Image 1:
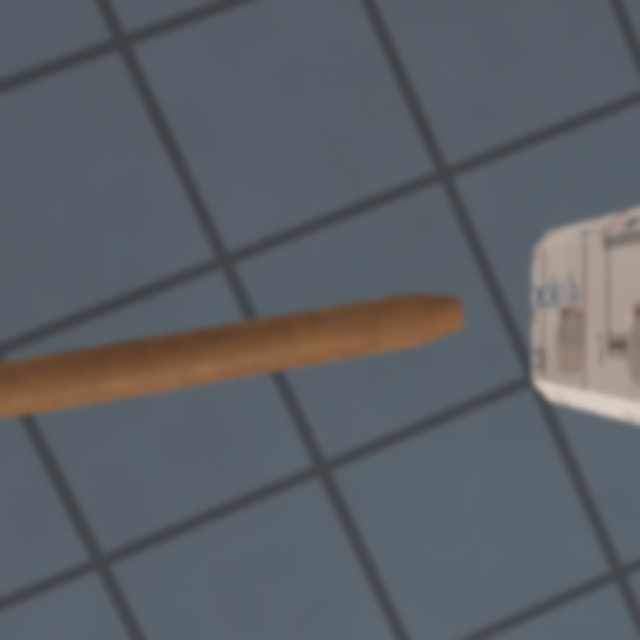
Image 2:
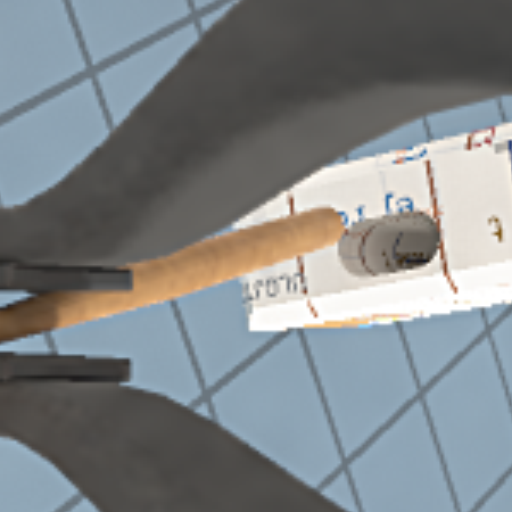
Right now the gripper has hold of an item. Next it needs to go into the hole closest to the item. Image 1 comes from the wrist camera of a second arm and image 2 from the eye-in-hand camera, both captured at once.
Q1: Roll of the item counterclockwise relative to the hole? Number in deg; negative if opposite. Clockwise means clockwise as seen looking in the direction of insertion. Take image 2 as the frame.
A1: 3

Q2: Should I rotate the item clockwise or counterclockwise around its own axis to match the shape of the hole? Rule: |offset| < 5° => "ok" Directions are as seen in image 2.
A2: ok

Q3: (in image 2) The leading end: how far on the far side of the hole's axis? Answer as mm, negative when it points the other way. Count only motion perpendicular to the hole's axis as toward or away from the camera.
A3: 4

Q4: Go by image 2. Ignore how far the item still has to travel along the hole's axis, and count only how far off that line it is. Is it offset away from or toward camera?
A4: Away

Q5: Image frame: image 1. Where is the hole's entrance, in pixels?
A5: [568, 337]

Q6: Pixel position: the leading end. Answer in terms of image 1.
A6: [459, 311]

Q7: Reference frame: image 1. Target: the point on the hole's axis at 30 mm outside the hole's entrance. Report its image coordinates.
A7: [232, 339]

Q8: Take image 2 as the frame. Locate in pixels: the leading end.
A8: [319, 227]

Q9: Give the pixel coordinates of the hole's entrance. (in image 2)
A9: [387, 244]

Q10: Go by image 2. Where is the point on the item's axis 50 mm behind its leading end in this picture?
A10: [64, 306]

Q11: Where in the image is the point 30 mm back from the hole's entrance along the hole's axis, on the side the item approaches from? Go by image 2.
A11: [267, 236]

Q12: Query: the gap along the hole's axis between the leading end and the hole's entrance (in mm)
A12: 10 mm

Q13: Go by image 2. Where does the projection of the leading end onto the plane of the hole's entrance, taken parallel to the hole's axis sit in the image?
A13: [355, 230]

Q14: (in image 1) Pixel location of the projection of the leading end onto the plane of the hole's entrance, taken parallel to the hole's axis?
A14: [560, 311]

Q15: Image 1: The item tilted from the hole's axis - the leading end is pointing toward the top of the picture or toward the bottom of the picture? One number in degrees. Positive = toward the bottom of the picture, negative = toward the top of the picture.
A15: -10
